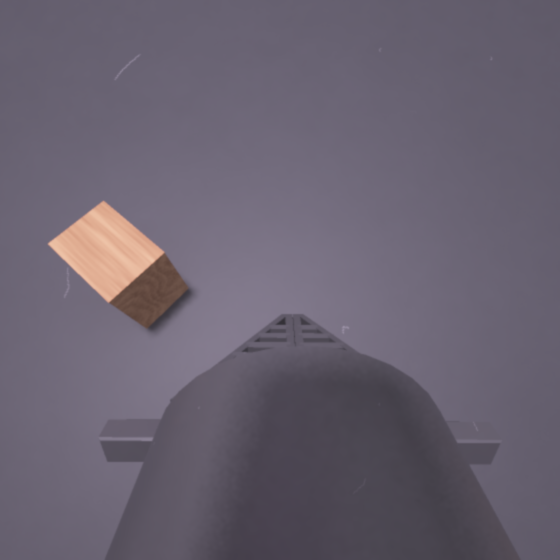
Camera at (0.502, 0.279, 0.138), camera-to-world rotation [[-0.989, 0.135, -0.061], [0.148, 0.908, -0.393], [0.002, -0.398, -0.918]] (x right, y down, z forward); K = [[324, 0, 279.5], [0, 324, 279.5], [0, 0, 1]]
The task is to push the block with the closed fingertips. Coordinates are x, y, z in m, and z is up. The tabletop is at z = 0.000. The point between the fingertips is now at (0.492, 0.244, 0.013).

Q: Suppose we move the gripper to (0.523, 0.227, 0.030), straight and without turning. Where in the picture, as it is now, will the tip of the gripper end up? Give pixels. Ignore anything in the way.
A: (202, 275)

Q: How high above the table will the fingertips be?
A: 0.030 m

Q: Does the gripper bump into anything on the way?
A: No
